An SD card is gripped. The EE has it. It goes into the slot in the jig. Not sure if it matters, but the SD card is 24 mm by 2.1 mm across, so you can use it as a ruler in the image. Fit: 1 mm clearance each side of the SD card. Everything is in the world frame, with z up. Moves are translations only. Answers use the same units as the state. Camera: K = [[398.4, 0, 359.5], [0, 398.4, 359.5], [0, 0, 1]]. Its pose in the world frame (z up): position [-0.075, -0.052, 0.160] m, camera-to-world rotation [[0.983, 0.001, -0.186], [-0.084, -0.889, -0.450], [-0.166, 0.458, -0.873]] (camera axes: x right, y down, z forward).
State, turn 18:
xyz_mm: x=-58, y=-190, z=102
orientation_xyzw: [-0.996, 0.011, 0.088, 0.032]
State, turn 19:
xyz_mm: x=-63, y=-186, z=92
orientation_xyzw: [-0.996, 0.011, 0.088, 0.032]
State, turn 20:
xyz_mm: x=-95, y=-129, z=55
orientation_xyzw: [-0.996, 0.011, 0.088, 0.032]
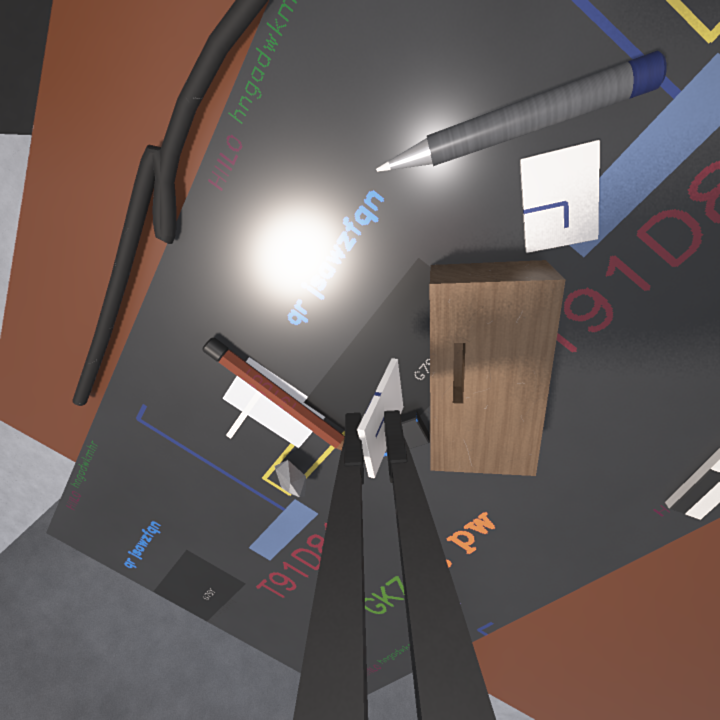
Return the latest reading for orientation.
[-0.996, 0.011, 0.088, 0.032]
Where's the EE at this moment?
x=-95, y=-129, z=55
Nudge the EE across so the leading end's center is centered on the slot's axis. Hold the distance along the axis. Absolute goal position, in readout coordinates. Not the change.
x=-73, y=-131, z=55
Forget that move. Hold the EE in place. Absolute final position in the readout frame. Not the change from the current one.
x=-95, y=-129, z=55
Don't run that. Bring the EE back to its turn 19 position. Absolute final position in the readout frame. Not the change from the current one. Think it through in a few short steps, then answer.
Now at x=-95, y=-129, z=55
Move by x=32, y=-57, z=37
x: -95 + 32 = -63
y: -129 - 57 = -186
z: 55 + 37 = 92
Answer: x=-63, y=-186, z=92
